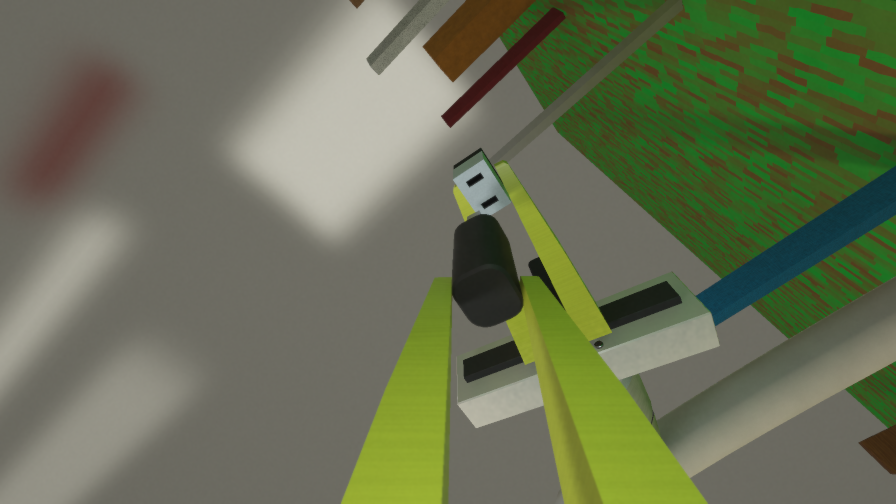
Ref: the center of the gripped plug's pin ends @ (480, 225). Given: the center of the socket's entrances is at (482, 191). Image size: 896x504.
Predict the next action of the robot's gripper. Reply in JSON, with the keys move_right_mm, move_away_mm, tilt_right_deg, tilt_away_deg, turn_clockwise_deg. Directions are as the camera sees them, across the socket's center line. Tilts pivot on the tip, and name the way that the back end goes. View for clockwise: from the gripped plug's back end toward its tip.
{"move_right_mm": 3.0, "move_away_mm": -14.0, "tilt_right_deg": 0, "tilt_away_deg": 0, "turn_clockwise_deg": -4}
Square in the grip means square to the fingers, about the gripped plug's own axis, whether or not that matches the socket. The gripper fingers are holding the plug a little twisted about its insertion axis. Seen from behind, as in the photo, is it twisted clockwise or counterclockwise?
Counterclockwise
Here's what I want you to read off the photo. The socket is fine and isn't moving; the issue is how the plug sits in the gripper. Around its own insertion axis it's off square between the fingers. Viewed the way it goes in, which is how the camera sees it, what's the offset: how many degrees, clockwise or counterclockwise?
29 degrees counterclockwise
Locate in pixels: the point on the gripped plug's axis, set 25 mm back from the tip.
(482, 250)
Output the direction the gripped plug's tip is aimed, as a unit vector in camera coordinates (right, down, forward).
[0.05, -0.46, 0.89]
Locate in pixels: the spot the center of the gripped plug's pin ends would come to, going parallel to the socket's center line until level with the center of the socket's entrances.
(479, 220)
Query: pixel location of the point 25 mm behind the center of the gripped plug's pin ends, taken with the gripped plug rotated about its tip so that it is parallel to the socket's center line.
(483, 250)
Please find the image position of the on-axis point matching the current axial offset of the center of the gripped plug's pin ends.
(483, 195)
